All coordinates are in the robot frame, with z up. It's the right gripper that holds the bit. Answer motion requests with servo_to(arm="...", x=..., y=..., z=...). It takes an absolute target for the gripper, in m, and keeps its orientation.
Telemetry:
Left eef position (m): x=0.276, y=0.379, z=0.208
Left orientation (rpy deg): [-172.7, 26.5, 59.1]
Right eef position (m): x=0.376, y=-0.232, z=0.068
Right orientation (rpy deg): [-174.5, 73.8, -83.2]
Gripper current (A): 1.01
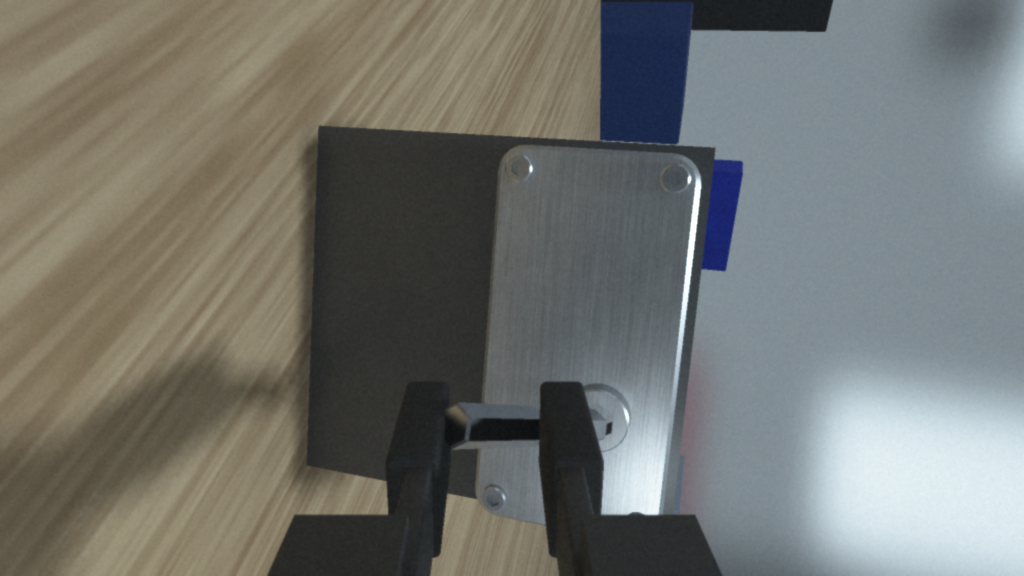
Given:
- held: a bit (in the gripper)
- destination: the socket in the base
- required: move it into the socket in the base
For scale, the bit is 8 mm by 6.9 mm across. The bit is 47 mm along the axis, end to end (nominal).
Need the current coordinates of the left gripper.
x=0.276, y=0.379, z=0.208
